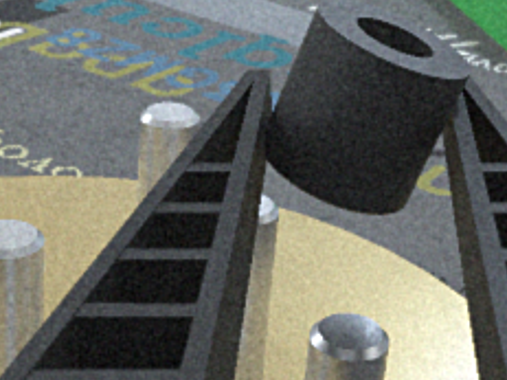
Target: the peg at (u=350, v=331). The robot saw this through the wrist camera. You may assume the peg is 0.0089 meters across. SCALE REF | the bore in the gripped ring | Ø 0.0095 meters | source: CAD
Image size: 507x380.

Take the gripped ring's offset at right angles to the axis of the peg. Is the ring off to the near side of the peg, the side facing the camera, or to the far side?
far
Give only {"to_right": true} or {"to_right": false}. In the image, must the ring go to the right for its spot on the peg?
{"to_right": true}
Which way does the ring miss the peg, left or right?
left
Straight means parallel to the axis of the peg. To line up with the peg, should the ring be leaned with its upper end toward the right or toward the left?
Its upper end should be leaned toward the left.
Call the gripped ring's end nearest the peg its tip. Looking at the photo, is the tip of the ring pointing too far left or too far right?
It's pointing too far left.
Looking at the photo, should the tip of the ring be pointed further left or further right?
It should be pointed further right.
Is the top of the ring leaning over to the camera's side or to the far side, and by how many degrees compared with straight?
To the far side, 1.9 degrees.
